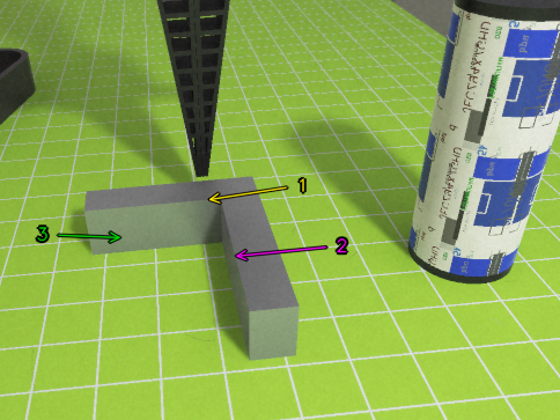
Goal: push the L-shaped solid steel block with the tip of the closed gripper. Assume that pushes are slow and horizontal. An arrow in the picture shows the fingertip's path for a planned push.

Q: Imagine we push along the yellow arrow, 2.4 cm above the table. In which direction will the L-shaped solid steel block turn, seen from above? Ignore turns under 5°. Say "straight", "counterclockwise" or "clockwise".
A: counterclockwise

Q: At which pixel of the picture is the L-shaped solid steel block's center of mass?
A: (210, 239)

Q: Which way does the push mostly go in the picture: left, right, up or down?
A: left

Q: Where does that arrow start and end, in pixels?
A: From (286, 187) to (210, 199)
